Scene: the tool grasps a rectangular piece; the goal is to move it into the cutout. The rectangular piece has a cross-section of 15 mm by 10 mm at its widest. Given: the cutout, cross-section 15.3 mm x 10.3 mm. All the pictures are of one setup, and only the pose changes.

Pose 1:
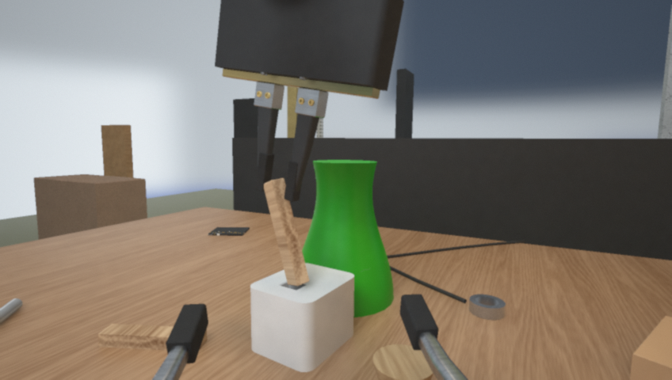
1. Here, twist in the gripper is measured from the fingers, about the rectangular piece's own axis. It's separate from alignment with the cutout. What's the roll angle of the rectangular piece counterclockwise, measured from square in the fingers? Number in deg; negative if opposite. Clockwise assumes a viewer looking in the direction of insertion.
-22

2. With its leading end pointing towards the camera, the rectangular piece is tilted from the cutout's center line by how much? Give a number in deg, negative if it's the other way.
10

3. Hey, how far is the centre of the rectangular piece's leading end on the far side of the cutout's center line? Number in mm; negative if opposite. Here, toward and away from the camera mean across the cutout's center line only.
-3.7
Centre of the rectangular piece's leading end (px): (298, 283)

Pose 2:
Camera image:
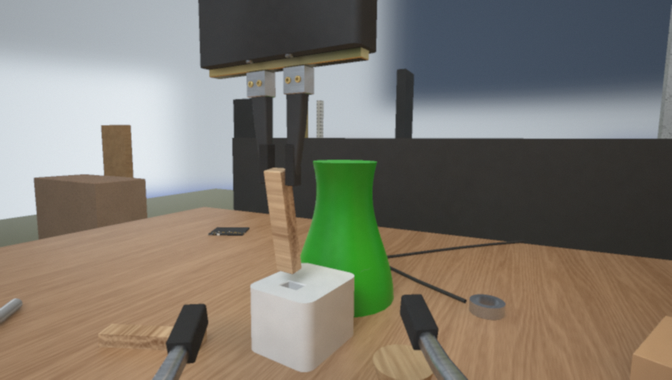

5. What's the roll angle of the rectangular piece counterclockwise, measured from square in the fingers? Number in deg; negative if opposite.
-1

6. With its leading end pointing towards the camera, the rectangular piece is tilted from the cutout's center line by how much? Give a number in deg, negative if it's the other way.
-8

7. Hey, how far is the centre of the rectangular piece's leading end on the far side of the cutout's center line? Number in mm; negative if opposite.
5.7
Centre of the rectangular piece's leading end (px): (289, 269)

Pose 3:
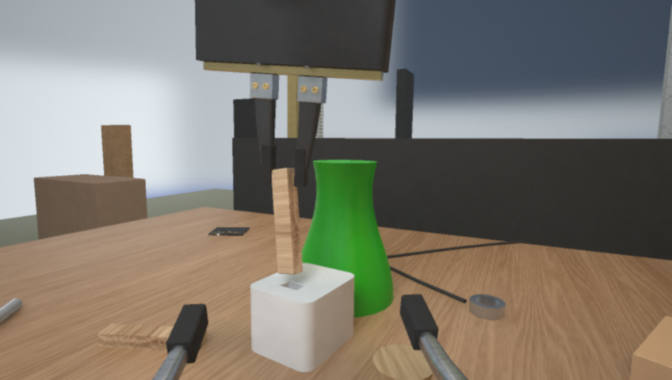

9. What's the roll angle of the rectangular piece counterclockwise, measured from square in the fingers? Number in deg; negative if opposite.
-19

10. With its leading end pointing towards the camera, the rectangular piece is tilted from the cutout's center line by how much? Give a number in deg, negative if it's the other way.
10

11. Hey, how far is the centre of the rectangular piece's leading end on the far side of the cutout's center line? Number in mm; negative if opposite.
1.7
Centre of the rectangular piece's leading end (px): (290, 272)

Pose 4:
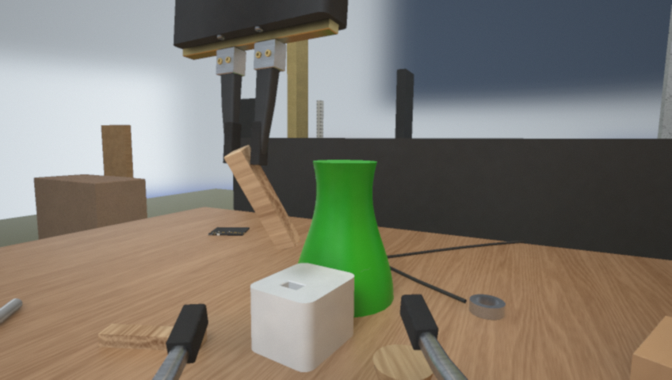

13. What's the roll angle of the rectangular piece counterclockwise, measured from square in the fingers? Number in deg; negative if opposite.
13

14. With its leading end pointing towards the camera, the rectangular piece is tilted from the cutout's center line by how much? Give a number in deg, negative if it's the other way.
-9

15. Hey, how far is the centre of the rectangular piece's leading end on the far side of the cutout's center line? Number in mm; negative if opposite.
-1.2
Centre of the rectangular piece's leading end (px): (289, 245)

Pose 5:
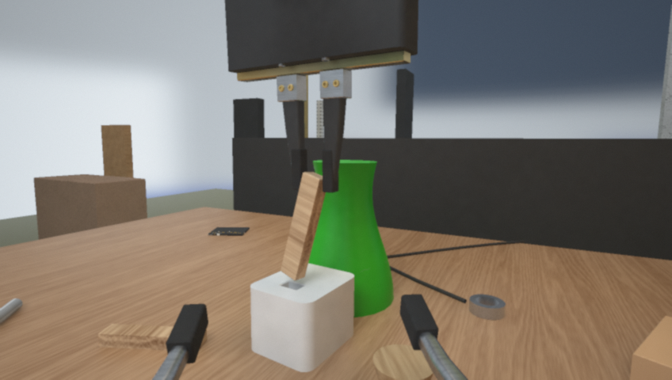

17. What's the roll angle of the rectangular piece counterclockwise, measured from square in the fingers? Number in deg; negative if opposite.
-5

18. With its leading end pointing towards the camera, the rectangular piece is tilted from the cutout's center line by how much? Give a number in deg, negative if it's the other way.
-9

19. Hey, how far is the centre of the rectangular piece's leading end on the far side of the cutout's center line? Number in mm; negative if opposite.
0.1
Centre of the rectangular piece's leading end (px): (292, 274)

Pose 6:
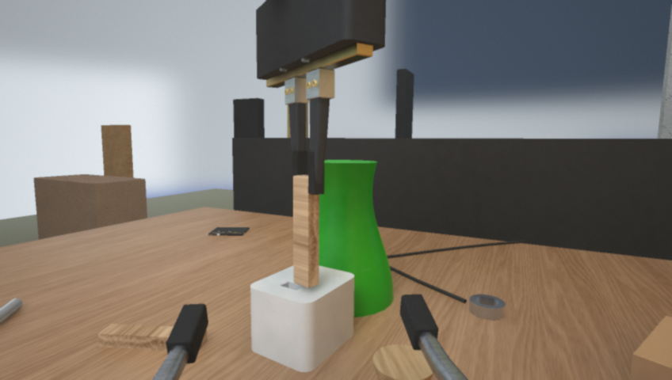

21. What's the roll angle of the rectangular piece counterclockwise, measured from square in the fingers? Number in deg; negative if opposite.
17

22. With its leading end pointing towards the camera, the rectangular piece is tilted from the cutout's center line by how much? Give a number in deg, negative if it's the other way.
0

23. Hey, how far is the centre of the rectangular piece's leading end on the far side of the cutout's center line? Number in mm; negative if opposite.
-9.8
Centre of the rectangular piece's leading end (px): (306, 283)

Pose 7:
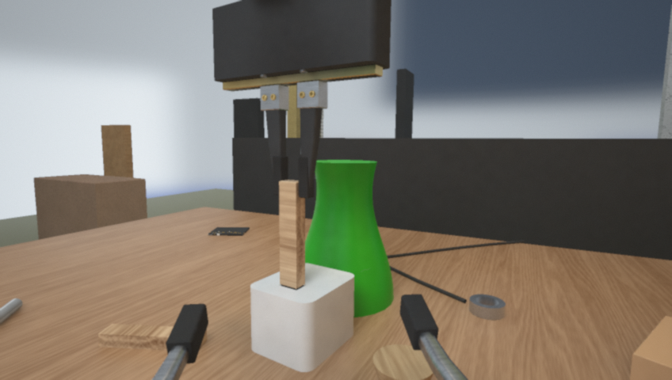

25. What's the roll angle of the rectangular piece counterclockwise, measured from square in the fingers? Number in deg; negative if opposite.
0

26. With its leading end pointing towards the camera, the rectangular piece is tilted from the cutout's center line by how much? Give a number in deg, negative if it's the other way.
0

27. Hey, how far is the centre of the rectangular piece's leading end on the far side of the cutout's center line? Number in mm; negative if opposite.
0.0
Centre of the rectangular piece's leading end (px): (292, 284)

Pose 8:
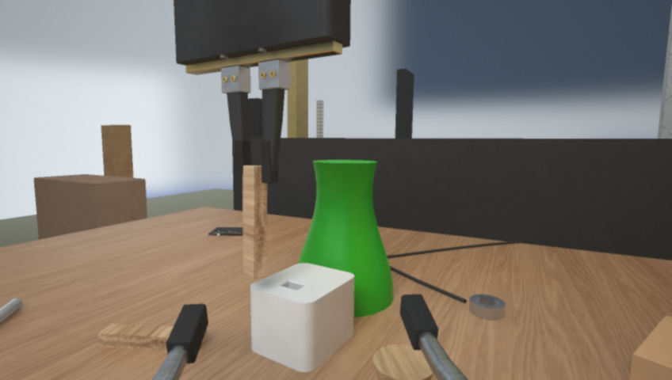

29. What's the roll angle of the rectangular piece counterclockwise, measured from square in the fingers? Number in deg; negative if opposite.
-16

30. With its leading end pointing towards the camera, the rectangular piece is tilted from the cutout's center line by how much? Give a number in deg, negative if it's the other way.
2

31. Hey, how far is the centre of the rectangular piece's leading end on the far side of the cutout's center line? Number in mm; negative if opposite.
-6.2
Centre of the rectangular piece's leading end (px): (254, 275)
